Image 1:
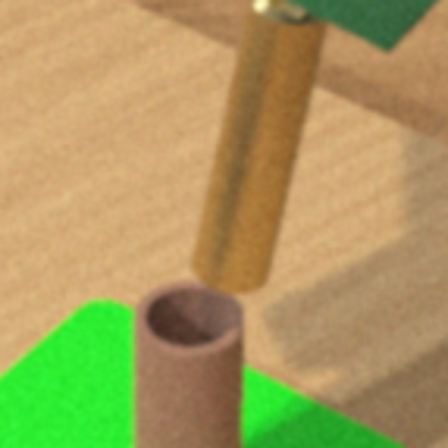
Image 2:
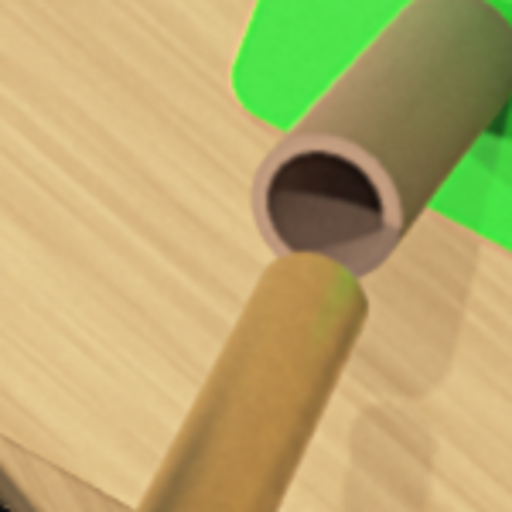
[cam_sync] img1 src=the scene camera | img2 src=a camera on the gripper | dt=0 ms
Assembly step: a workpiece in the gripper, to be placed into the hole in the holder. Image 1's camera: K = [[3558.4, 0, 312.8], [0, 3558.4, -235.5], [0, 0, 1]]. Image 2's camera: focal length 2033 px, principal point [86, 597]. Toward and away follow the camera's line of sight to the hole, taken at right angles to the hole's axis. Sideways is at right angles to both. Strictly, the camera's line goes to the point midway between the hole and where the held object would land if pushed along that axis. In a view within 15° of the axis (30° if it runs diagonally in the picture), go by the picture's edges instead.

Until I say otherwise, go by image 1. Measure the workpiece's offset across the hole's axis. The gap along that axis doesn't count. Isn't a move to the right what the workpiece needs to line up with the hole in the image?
No
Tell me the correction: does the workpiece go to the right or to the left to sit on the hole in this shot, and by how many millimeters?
To the left, 4.0 millimeters
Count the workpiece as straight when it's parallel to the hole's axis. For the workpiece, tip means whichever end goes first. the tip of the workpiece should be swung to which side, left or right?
right
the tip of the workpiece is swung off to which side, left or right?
left
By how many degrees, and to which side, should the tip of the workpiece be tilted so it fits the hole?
9° to the right
